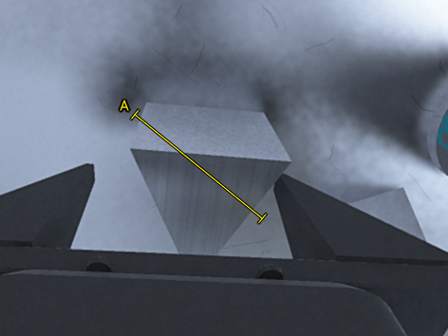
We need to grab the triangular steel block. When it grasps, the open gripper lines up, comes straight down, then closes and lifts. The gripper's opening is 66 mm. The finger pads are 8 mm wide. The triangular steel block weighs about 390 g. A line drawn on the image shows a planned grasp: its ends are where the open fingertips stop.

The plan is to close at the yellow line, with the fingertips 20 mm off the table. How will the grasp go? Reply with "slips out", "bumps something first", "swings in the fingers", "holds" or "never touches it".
holds
